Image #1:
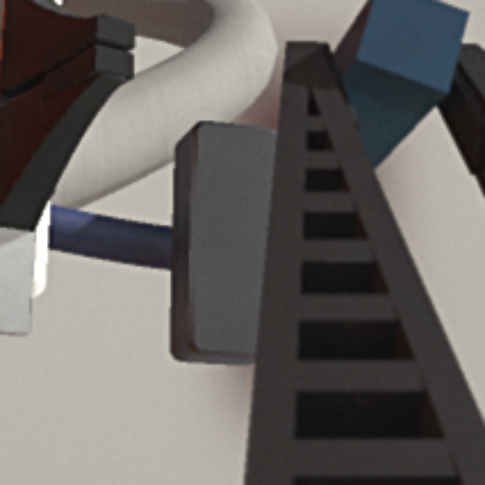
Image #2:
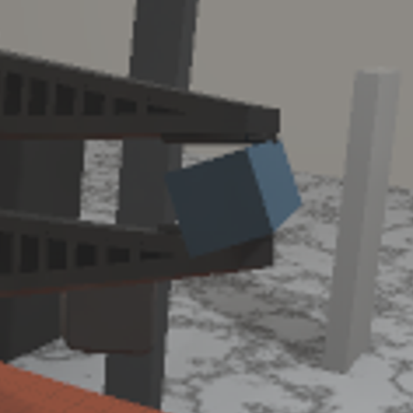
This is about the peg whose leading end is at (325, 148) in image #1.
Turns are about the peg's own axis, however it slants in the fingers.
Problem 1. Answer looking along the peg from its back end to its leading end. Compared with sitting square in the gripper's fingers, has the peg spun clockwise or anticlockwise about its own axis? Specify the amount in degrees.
20° clockwise
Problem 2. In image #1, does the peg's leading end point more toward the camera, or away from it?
away
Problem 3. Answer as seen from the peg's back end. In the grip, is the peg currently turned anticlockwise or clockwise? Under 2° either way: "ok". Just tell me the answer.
clockwise
